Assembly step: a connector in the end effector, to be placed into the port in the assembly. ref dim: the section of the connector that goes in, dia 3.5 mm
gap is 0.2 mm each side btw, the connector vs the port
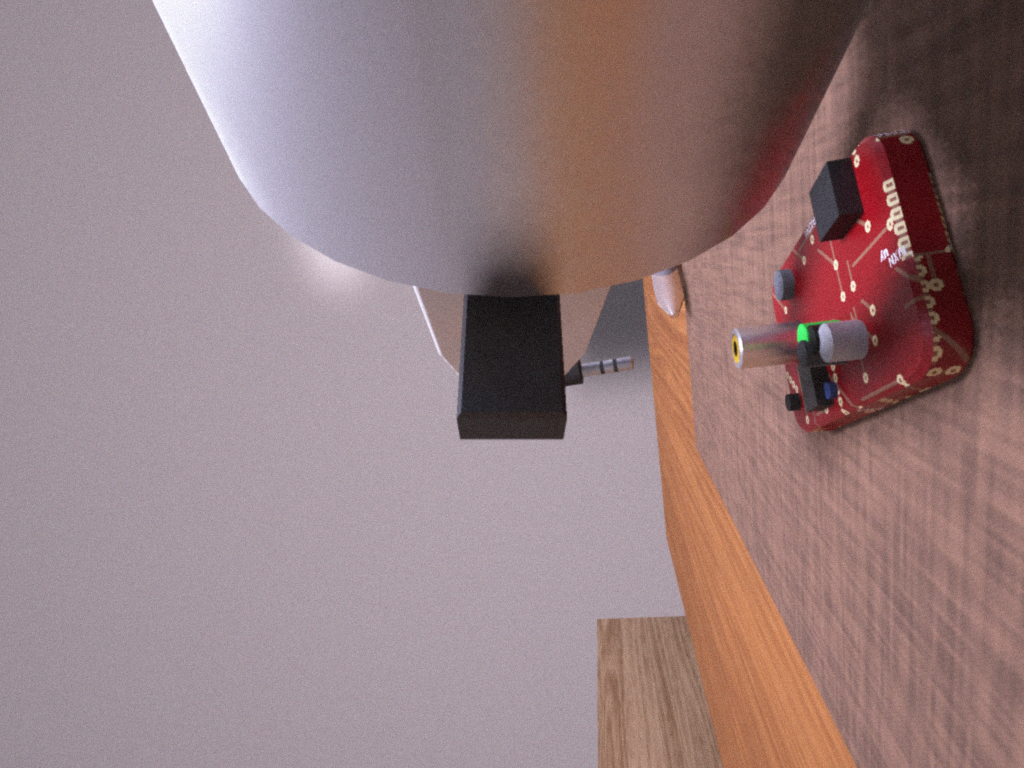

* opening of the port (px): (735, 348)
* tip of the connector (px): (633, 362)
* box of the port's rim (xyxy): [733, 340, 737, 356]
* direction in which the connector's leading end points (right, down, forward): [0.95, -0.15, -0.26]
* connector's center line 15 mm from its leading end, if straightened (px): (576, 368)
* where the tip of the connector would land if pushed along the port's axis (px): (733, 351)
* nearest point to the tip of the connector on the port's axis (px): (633, 360)

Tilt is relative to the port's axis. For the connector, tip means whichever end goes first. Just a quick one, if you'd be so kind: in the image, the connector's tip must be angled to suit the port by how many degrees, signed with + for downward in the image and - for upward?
+3°

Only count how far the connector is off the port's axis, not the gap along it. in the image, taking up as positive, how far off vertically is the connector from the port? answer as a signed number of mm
-0.6 mm

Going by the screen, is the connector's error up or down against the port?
The error is down on the screen.

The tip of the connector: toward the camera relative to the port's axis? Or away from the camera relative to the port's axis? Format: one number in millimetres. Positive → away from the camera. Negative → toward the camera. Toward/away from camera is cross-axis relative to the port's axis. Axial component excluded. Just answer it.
2.4

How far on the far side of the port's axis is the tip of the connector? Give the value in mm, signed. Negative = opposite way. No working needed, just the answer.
2.4

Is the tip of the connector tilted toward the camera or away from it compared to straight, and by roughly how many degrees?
Toward the camera, 5°
